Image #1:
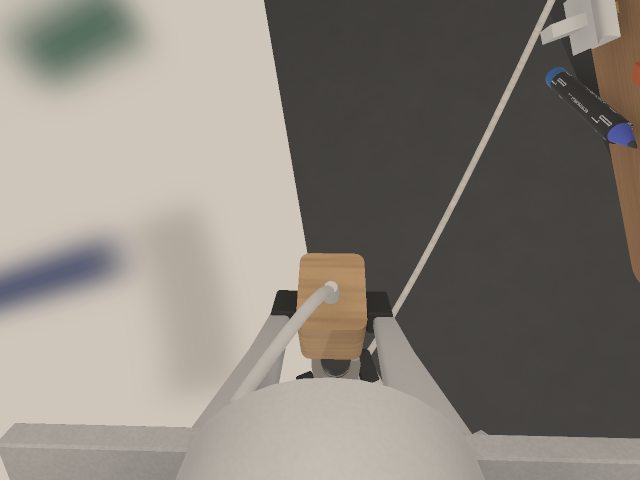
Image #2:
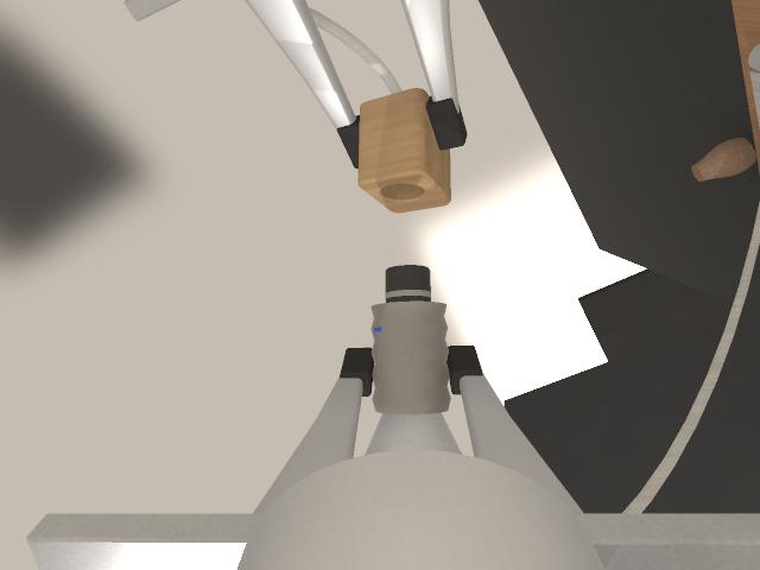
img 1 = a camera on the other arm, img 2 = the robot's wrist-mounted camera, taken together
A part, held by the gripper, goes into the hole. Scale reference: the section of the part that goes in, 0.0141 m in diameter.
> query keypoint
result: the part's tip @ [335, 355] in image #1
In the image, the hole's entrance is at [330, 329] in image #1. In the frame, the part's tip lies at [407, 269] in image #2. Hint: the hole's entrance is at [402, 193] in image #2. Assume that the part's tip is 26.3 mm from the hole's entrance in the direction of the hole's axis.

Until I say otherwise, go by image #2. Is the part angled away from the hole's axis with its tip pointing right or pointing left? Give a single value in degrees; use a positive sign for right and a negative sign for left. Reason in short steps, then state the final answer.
Tip at [407, 269]
50 mm back along its center line: [412, 435]
If it were straight, that would be at [407, 436]
The difference has a component of 5.5 px right
At about 3.41 px/mm, that's 5.5 / 3.41 = 1.6 mm
Its rear end leans asin(1.6 / 50) = 2° that way, so its tip points left
So: -2

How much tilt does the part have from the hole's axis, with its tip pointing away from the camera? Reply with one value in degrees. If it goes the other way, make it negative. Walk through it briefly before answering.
If it were straight, the part would be seen about 77° from end-on
It's seen about 78° from end-on
Its rear end leans 78 - 77 = 1° farther from the camera, so its tip points closer to the camera
So: -1

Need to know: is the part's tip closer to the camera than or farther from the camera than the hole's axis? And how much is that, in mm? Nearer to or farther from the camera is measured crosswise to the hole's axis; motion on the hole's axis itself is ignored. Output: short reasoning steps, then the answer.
Image #2: tip at [407, 269], hole at [402, 193]
Image #1: tip at [335, 355], hole at [330, 329]
Let g be the gap along the axis, d the offset away from image #2's camera, and s the offset to the right in image #2
s ≈ 1.7 mm
In image #2 it looks 23.5 mm out along the axis: 0.92 g + 0.39 d = 23.5
In image #1 it looks 11.4 mm out along the axis: 0.4 g - 0.84 d - 0.36 s = 11.4
Solving: g = 26.3 mm, d = -1.8 mm
So: closer, 1.8 mm
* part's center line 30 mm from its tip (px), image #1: [335, 373]
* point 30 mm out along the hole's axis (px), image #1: [330, 355]
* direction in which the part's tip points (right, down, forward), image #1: [-0.04, -0.56, -0.83]
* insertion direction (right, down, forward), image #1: [-0.02, -0.59, -0.80]
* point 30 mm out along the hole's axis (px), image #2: [401, 282]
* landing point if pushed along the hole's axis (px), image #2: [407, 190]
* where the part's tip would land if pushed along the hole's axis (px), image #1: [336, 332]
